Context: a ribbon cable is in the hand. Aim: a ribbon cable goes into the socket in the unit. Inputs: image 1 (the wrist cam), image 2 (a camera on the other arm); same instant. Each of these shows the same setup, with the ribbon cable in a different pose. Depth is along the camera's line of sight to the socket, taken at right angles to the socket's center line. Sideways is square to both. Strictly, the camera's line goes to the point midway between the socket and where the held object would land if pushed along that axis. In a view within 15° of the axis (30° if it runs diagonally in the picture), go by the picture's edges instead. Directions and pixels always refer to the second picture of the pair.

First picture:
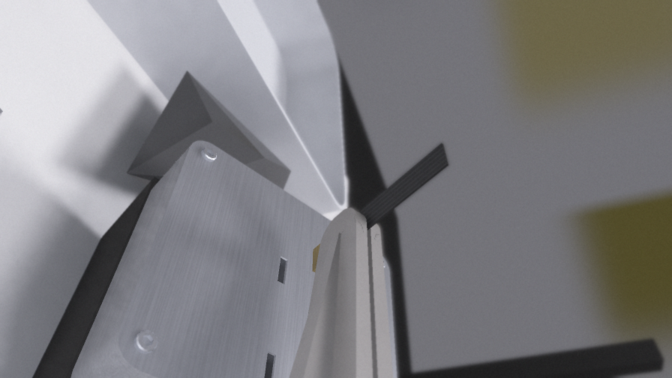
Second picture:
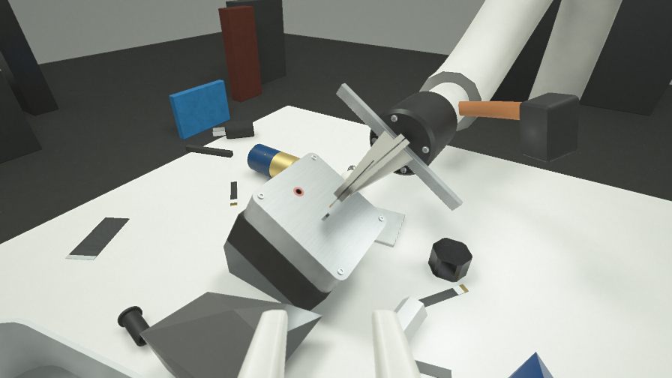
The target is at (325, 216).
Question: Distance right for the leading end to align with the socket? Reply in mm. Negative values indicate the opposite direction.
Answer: 2

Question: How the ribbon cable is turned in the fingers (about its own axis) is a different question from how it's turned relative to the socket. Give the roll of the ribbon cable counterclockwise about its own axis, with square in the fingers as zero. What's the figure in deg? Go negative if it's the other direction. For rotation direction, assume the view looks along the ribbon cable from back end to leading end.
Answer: 5

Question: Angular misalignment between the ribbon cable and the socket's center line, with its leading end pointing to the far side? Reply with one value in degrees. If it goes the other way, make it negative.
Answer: 0
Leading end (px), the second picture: (332, 204)

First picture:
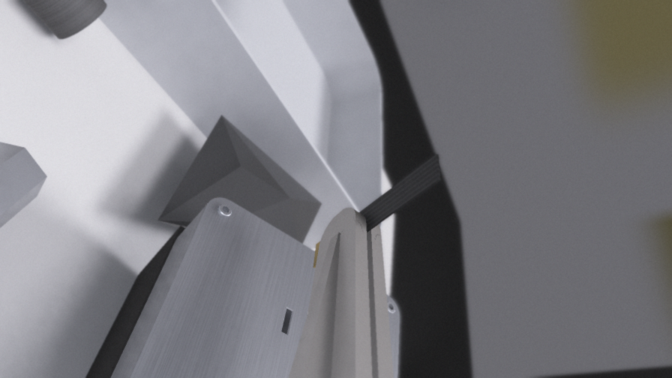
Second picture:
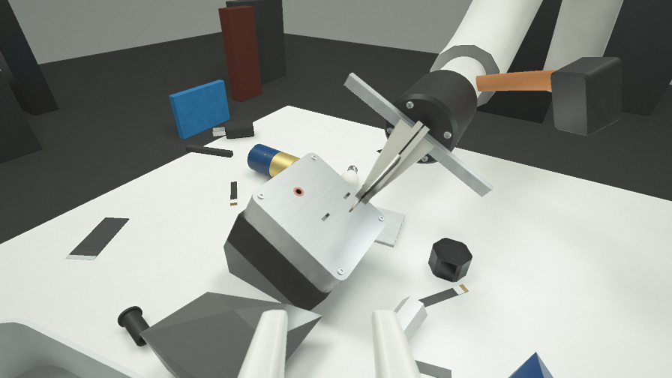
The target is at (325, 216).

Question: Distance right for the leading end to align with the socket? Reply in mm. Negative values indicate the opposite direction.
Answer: -9

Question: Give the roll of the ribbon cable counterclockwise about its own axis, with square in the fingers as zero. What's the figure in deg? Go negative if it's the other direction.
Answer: 6

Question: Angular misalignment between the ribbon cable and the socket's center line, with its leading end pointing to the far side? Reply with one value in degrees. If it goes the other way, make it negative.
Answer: -5
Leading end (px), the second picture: (351, 208)
